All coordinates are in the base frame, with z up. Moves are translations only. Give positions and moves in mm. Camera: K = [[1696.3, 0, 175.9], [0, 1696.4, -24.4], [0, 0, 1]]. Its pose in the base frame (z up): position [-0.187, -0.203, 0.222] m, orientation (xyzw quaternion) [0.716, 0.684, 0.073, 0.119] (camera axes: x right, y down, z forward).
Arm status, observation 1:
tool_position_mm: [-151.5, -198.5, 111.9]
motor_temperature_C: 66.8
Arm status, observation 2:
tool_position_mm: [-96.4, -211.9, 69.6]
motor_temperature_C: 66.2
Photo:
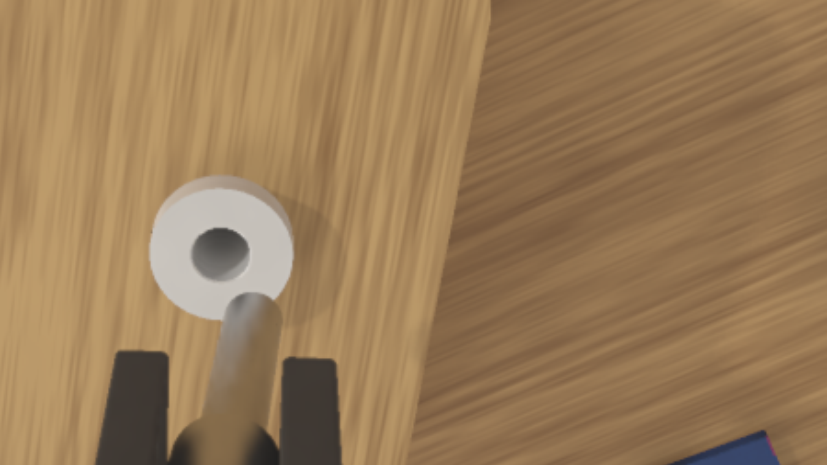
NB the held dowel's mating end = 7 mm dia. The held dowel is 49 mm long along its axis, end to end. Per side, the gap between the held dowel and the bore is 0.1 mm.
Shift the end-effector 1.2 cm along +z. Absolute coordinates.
[-96.4, -211.9, 81.6]
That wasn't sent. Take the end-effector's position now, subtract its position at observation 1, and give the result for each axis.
[55.1, -13.4, -42.3]
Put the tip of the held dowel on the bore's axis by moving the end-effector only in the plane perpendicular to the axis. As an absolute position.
[-100.2, -215.9, 69.6]
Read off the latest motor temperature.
66.2 C
